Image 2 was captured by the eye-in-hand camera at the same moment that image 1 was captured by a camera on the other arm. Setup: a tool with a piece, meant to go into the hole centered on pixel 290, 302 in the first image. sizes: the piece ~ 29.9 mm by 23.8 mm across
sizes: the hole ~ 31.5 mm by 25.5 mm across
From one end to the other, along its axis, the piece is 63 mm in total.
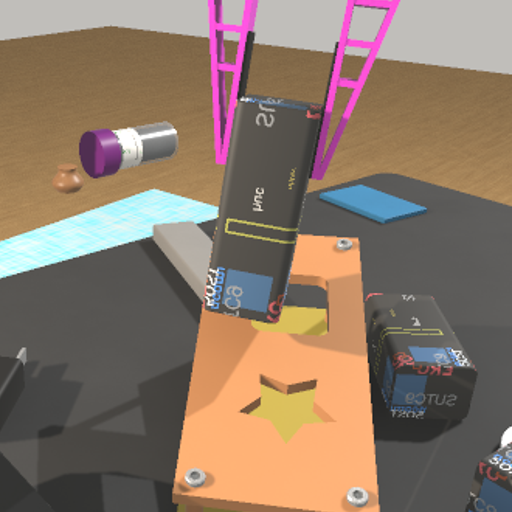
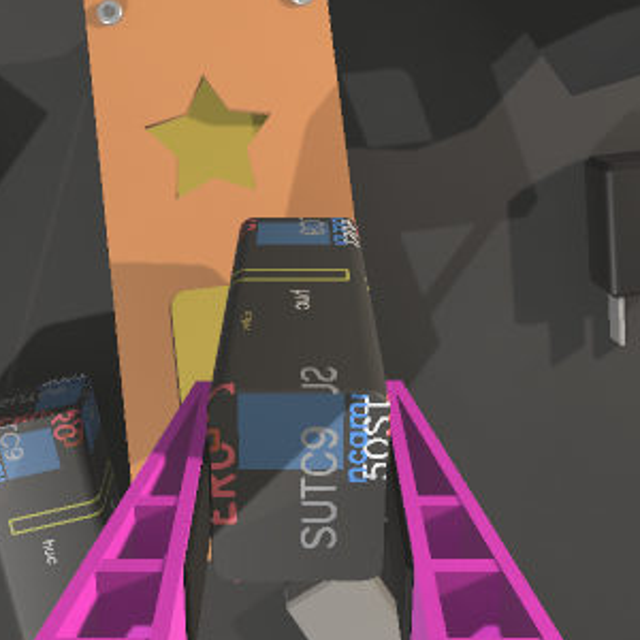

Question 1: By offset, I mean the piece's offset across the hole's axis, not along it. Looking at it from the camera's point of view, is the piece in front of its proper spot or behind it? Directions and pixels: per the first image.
front
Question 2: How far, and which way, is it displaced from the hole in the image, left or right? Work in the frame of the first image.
14.8 mm left
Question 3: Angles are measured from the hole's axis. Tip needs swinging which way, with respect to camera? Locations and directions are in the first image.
Away from the camera.
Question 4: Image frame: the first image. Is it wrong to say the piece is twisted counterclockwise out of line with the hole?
Yes
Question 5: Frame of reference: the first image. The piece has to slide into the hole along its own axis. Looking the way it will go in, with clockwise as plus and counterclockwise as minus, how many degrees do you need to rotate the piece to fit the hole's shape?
-6°
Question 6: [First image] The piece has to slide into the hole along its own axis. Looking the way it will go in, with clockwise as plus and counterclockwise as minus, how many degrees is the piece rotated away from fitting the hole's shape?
+6°
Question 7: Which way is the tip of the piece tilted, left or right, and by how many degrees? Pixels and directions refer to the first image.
Left, 5 degrees
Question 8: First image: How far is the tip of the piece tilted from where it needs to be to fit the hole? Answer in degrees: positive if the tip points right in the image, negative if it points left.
-5°
